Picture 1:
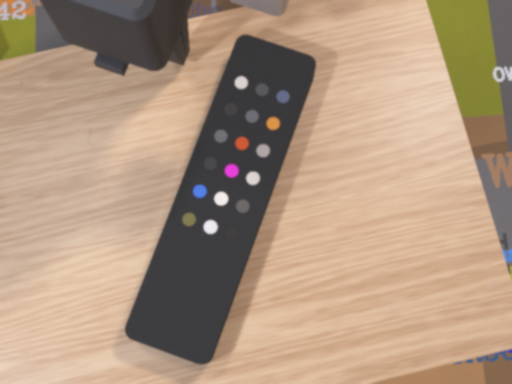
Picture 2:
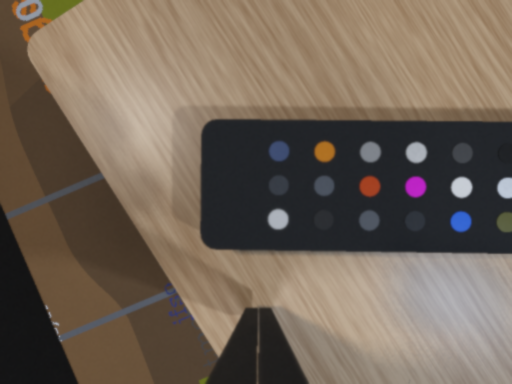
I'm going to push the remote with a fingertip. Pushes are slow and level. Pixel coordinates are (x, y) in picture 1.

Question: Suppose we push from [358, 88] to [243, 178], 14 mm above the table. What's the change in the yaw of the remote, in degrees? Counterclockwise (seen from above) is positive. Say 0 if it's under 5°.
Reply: 10
